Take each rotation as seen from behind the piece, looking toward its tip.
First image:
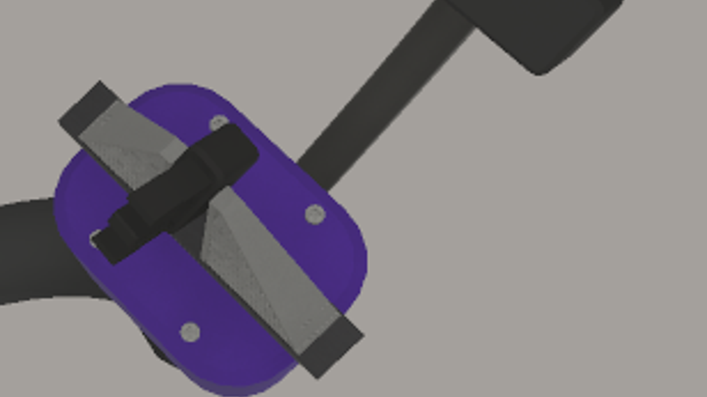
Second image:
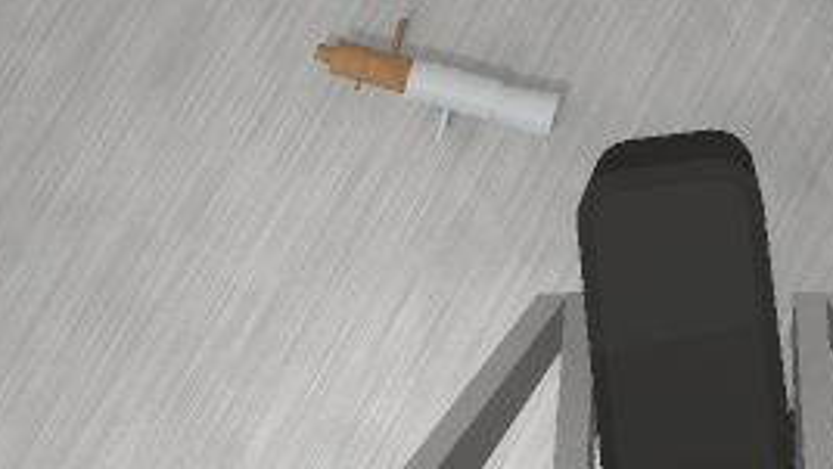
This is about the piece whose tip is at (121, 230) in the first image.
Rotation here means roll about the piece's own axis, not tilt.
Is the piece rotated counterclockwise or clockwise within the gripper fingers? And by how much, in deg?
Counterclockwise, 6.7°

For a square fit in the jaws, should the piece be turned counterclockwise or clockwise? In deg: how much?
Clockwise, 6.7°
